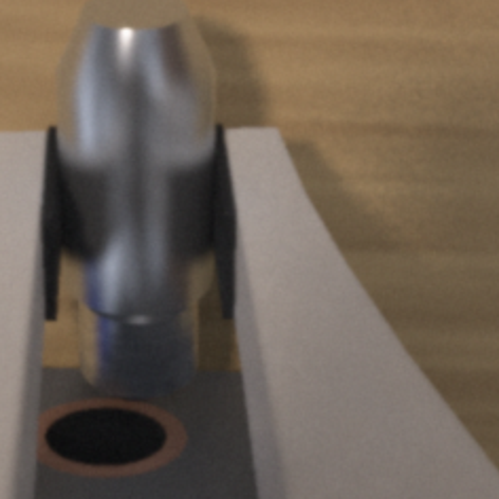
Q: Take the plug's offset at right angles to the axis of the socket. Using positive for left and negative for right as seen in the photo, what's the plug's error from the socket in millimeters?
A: -3.8 mm
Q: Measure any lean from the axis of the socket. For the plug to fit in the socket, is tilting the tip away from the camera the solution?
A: No
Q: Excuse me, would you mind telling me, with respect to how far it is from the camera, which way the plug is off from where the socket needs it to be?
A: Too far from the camera
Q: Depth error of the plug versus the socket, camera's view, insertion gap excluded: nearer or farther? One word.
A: farther
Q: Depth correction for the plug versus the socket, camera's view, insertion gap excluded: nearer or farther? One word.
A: nearer
